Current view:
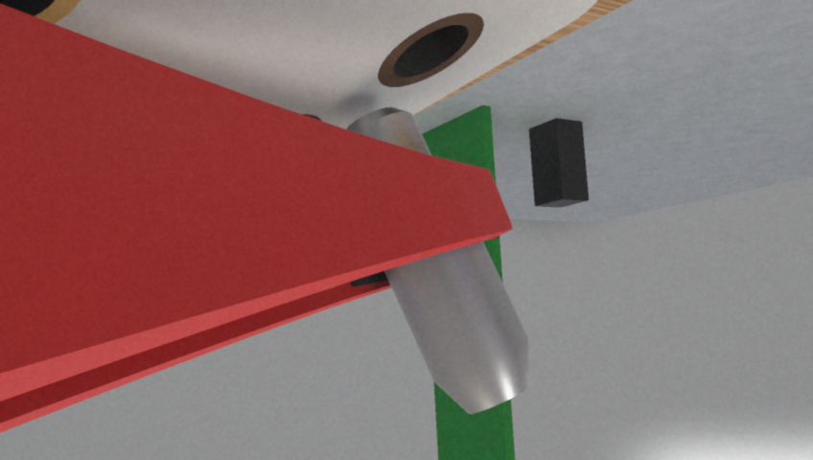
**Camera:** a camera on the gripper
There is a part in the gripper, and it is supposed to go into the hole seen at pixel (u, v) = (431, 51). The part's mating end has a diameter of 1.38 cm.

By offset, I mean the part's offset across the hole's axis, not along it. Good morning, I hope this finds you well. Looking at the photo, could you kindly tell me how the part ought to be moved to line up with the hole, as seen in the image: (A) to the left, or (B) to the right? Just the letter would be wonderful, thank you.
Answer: B
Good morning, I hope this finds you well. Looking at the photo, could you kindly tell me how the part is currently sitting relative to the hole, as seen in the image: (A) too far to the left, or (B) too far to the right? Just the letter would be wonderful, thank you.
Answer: A
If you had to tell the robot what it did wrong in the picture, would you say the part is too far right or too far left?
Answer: I'd say it's too far left.
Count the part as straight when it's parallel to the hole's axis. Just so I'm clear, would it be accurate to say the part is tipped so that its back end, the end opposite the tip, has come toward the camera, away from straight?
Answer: No
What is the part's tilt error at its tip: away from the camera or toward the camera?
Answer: The tip is off by 4° toward the camera.
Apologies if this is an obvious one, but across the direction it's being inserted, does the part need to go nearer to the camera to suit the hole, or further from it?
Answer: nearer
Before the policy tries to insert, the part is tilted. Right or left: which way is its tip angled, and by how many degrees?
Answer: Right, 4 degrees
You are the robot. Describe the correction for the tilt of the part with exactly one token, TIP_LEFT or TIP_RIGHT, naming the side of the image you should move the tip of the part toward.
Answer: TIP_LEFT
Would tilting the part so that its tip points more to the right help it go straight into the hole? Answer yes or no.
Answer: no
